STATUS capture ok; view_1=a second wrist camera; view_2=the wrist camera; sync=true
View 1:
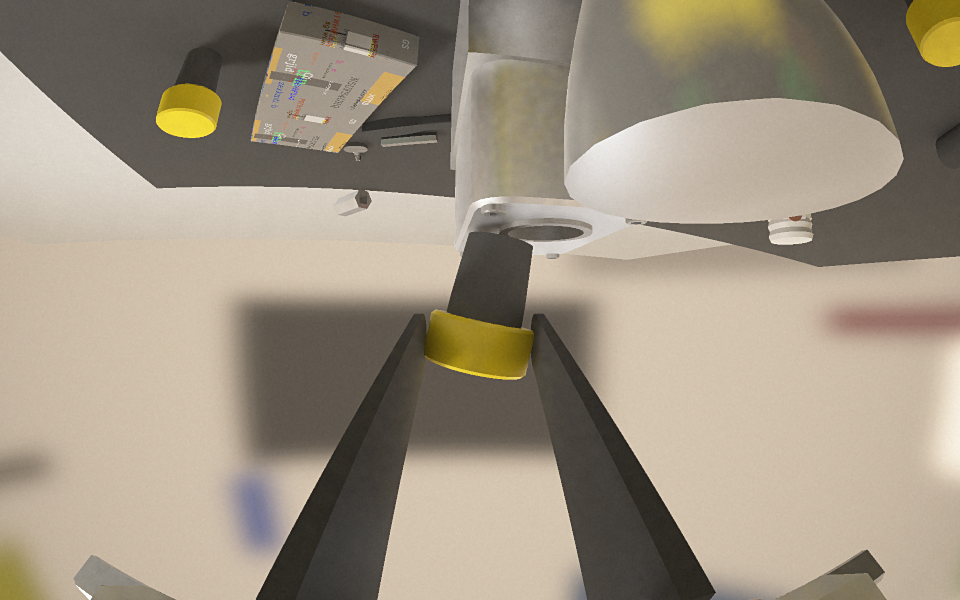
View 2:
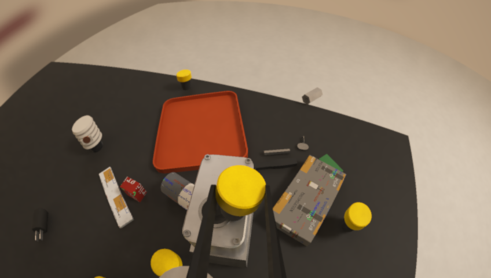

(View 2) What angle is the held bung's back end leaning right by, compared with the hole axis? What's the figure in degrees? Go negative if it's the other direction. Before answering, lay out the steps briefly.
Tip at [233, 209]
30 mm back along its center line: [239, 191]
If it were straight, that would be at [230, 191]
The difference has a component of 9.3 px right
At about 1.5 px/mm, that's 9.3 / 1.5 = 6.2 mm
Its back end leans asin(6.2 / 30) = 12° that way, so its tip points left
So: 12
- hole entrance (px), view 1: [545, 233]
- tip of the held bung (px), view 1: [500, 240]
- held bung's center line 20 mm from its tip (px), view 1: [487, 304]
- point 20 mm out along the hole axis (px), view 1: [546, 298]
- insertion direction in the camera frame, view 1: [0.00, -1.00, 0.02]
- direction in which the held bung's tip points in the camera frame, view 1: [0.21, -0.98, 0.01]
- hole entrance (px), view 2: [215, 210]
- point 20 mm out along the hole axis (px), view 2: [212, 199]
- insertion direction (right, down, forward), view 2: [0.02, 0.67, 0.74]
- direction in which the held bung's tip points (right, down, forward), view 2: [-0.20, 0.66, 0.72]
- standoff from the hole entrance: 2.3 mm
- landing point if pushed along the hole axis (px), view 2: [233, 210]
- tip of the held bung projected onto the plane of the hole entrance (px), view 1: [500, 233]

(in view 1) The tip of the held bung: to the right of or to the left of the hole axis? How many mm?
left, 13.9 mm

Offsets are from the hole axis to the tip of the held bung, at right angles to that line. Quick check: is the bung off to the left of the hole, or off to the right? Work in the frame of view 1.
It's off to the left.
